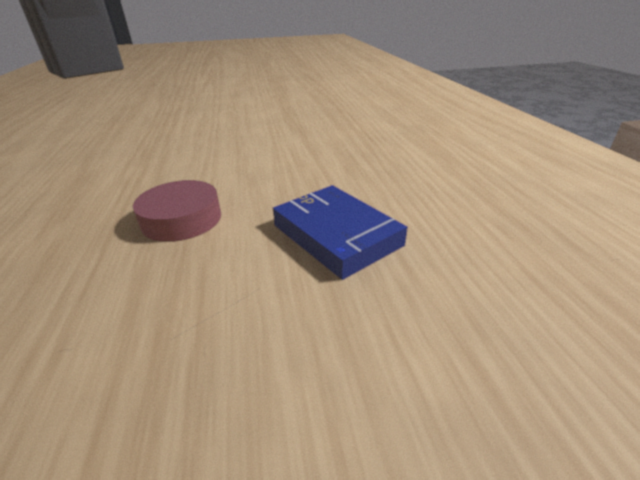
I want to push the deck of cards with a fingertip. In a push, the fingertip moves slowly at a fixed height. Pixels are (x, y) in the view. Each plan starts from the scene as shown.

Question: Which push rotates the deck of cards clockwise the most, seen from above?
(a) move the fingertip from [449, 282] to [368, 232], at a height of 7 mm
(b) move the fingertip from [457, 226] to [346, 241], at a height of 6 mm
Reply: (b)

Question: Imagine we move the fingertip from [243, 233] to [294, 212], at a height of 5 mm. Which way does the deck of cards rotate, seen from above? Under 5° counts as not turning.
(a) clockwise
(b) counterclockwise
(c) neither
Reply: a

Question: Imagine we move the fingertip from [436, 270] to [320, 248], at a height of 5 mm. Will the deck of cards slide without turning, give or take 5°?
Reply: No.

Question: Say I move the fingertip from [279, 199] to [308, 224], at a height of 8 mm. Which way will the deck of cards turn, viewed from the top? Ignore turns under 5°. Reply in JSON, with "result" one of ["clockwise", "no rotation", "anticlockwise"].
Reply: {"result": "anticlockwise"}

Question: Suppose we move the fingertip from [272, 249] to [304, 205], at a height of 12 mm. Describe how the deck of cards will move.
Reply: It slides, and turns clockwise by about 35° (seen from above).
